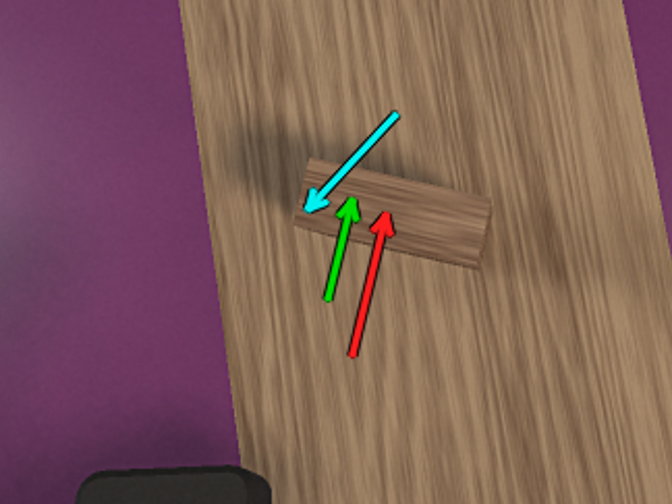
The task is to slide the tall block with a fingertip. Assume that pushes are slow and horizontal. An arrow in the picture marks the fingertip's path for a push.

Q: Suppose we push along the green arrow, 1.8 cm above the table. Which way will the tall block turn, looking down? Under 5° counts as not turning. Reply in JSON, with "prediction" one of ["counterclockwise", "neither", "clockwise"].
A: {"prediction": "clockwise"}
